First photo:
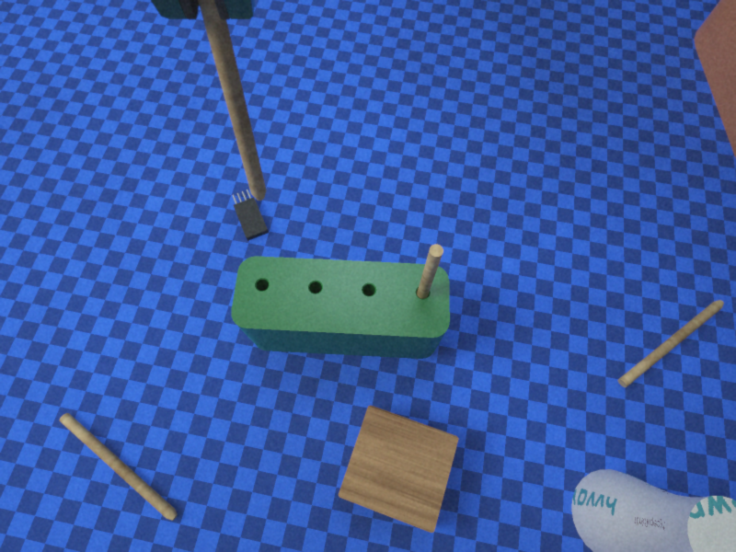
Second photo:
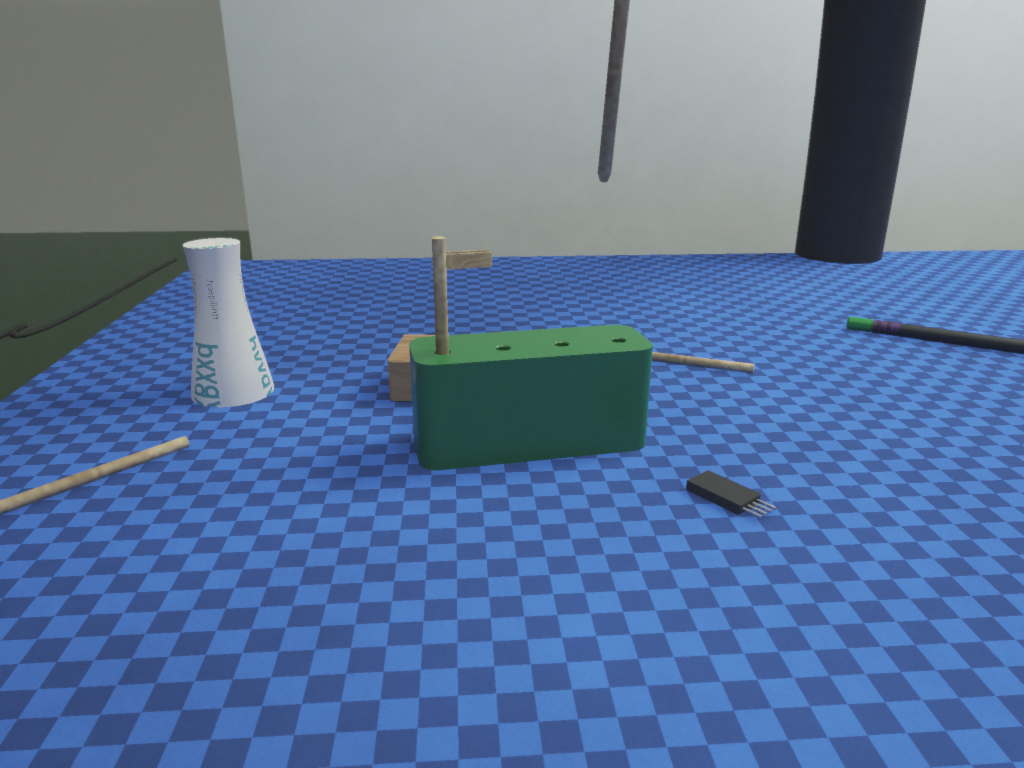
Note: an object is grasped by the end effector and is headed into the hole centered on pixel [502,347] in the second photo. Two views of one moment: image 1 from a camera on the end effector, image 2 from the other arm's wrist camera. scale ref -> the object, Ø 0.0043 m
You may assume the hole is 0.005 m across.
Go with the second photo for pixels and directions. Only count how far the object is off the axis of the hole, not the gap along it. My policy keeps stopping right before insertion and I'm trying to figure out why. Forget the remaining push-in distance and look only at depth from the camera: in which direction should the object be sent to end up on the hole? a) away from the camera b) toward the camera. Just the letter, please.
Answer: b

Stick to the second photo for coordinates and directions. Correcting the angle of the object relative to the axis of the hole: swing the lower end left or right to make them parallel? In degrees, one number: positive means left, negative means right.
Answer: -2

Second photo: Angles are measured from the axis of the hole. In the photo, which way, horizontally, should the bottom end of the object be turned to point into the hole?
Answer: Right

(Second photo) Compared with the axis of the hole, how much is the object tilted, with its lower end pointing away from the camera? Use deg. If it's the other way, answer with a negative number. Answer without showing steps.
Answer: 11

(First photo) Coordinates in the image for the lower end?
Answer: (260, 197)

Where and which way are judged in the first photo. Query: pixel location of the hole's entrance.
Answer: (369, 289)

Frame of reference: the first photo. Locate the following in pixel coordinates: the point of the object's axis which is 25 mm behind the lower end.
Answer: (241, 125)

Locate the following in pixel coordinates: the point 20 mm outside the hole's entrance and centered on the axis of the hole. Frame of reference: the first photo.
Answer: (369, 270)

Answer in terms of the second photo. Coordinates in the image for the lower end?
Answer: (603, 181)

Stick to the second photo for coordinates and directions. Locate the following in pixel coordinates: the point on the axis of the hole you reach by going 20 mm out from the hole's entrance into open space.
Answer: (502, 291)

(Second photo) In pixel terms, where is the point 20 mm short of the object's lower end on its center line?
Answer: (610, 115)

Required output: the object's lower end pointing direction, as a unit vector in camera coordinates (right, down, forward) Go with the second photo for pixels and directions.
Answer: [-0.03, 0.84, 0.54]

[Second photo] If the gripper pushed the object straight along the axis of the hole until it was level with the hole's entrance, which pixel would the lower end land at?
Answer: (596, 347)

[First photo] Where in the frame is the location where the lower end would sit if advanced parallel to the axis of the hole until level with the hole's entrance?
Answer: (290, 271)

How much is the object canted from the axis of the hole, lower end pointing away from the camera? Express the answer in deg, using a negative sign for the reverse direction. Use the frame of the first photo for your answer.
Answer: -11

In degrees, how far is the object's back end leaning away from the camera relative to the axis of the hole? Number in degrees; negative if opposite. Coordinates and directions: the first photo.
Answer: 11

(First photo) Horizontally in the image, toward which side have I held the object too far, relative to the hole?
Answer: The left.

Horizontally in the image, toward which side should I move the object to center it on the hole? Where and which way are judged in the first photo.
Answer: The right.
